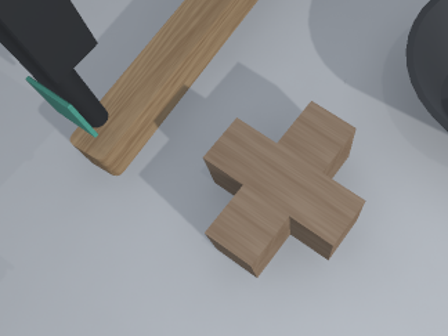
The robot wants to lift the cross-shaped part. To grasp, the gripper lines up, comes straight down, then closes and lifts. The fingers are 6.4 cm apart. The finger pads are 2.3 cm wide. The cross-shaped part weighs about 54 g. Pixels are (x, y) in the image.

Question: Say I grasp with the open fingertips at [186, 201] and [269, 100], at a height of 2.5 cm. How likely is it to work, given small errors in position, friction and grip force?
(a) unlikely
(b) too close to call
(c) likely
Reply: b
